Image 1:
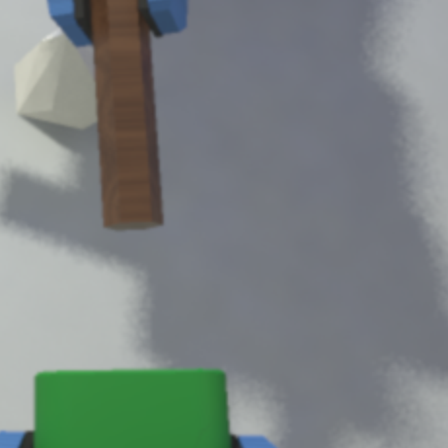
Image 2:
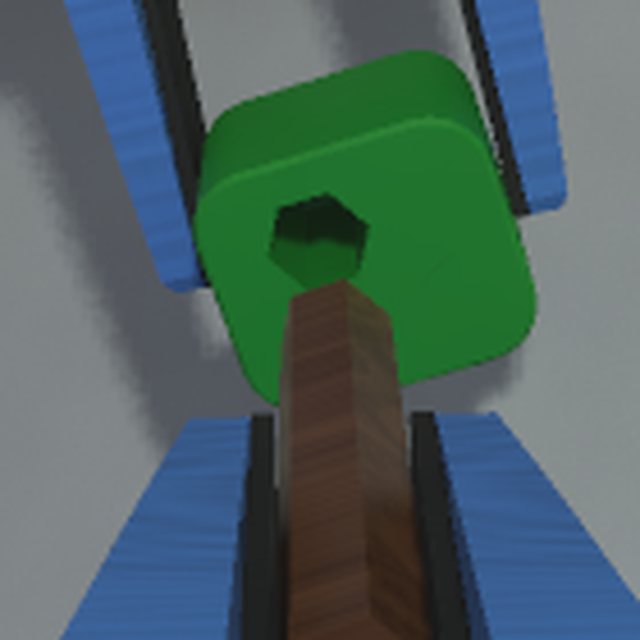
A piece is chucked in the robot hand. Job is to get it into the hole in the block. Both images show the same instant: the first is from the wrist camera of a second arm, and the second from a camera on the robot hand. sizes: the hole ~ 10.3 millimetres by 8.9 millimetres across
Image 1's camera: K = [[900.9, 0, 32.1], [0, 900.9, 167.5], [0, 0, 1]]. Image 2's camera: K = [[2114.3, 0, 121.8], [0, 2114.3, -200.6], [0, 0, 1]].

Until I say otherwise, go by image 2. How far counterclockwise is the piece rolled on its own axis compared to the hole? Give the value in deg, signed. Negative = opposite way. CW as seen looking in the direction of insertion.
2
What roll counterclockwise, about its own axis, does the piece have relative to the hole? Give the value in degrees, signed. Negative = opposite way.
2
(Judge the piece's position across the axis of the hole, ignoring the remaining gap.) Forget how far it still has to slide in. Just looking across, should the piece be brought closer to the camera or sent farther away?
farther away
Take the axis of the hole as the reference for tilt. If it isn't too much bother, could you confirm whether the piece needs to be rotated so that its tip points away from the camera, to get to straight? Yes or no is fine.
No
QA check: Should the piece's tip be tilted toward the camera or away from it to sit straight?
The tip should be tilted 4° toward the camera.
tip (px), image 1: (133, 226)
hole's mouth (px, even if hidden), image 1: (149, 372)
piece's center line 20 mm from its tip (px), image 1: (126, 108)
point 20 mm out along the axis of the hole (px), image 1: (143, 247)
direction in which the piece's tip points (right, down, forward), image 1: [0.04, 0.98, -0.21]
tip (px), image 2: (335, 333)
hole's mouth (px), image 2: (318, 242)
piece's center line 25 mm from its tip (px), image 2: (342, 457)
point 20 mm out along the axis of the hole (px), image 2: (320, 332)
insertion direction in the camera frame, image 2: [0.08, -0.19, 0.98]
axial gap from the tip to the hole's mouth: 23 mm
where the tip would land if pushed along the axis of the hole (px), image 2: (331, 228)
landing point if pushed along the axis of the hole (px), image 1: (139, 372)
